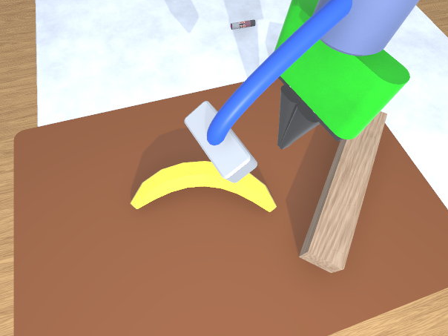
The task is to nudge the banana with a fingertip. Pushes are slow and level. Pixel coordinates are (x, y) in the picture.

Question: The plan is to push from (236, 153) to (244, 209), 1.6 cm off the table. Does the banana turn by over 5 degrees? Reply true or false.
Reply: true
